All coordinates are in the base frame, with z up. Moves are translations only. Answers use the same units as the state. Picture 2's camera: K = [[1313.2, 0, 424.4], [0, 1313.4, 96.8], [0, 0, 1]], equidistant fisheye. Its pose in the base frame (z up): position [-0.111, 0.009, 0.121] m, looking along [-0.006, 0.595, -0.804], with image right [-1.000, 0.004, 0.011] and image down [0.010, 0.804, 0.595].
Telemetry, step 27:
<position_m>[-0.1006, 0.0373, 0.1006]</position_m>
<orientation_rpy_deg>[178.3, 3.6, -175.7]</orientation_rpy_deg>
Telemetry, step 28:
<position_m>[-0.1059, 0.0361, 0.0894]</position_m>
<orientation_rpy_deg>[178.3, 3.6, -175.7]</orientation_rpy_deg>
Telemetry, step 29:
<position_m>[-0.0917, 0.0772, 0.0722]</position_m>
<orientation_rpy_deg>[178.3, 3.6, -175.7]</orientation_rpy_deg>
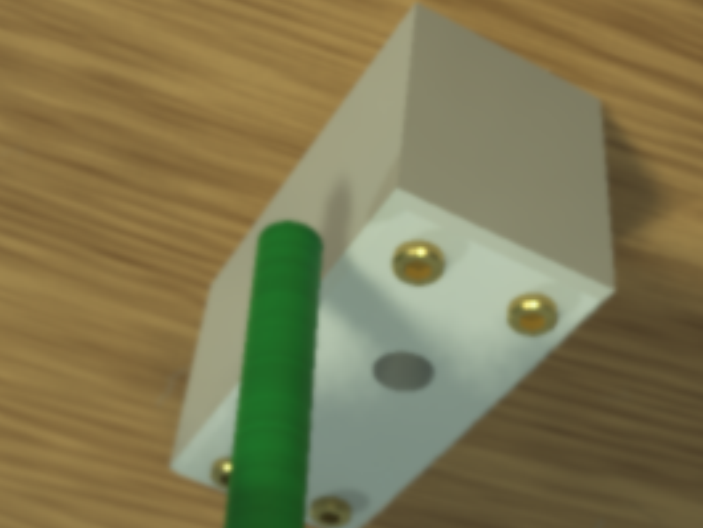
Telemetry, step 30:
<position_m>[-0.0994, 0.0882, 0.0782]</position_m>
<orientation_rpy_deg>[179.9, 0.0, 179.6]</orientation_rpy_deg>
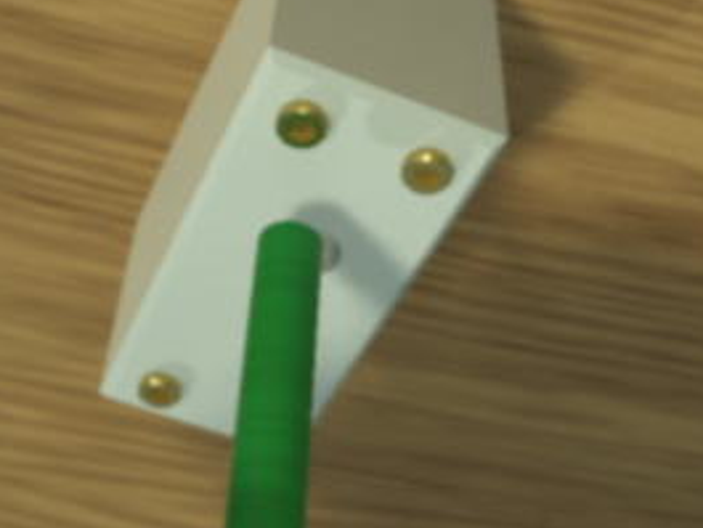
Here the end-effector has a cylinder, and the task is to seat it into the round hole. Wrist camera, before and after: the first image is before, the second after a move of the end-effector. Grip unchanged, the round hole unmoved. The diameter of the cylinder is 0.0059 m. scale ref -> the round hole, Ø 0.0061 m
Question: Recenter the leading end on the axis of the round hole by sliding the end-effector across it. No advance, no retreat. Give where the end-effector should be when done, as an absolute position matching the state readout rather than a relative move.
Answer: [-0.1004, 0.0950, 0.0782]
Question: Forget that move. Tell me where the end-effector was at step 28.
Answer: [-0.1059, 0.0361, 0.0894]
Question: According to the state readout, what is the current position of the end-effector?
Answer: [-0.0994, 0.0882, 0.0782]
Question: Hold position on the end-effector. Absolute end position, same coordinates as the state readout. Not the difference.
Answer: [-0.0994, 0.0882, 0.0782]
